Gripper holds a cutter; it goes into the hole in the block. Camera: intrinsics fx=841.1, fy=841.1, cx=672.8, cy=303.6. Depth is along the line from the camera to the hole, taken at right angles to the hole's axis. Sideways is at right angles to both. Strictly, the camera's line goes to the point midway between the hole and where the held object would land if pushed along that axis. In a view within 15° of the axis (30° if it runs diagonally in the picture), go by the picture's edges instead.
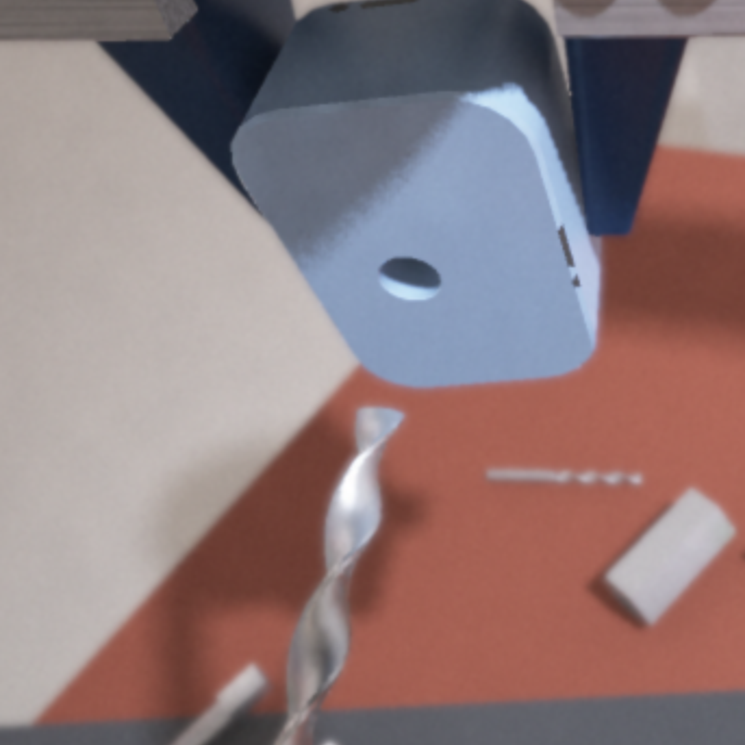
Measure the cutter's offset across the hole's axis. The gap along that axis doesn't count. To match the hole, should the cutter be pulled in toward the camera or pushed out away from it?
Pulled in
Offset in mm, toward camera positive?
-4.1 mm
